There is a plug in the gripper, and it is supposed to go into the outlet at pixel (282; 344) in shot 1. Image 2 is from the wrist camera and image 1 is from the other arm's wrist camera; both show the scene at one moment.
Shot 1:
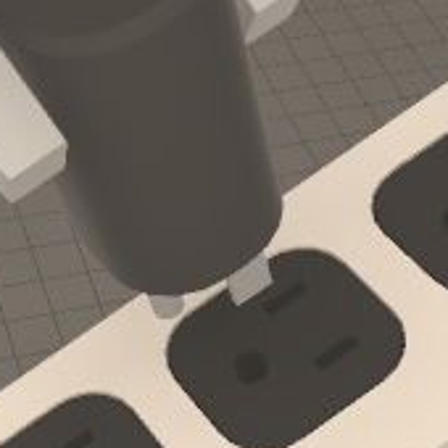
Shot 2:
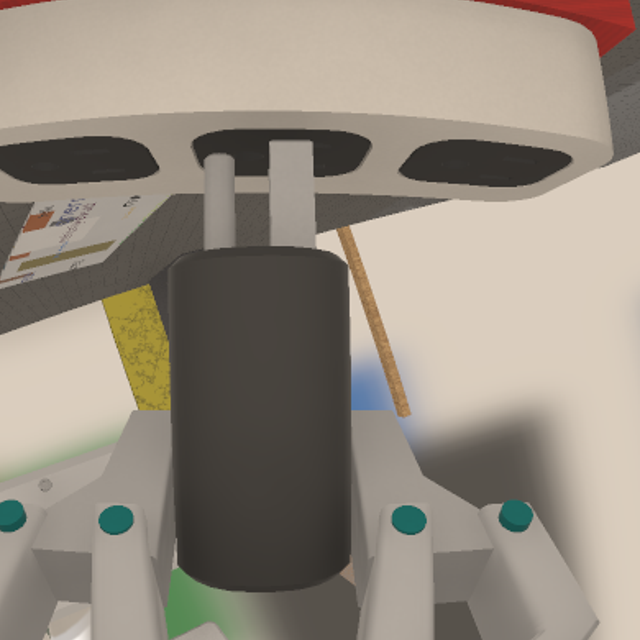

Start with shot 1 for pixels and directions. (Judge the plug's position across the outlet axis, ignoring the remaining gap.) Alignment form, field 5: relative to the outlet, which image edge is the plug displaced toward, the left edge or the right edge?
Left edge
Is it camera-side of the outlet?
No.
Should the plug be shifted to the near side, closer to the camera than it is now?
Yes
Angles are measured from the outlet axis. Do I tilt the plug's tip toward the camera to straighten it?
No.
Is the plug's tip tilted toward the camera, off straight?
Yes.
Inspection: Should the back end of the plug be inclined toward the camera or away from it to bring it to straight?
The back end should be inclined 3° toward the camera.
